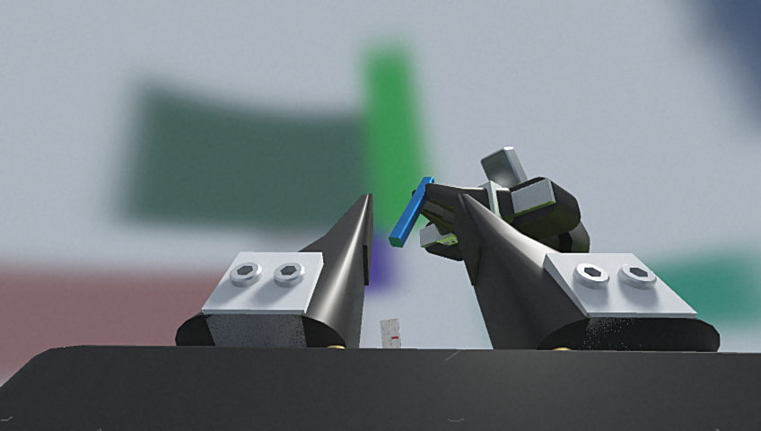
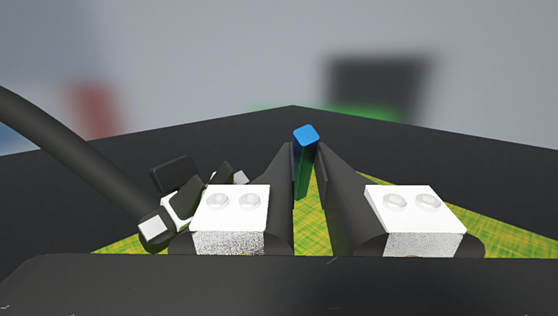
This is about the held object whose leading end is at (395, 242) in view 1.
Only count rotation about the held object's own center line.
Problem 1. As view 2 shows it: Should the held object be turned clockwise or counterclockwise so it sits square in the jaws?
clockwise
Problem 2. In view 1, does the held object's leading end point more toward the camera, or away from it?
toward
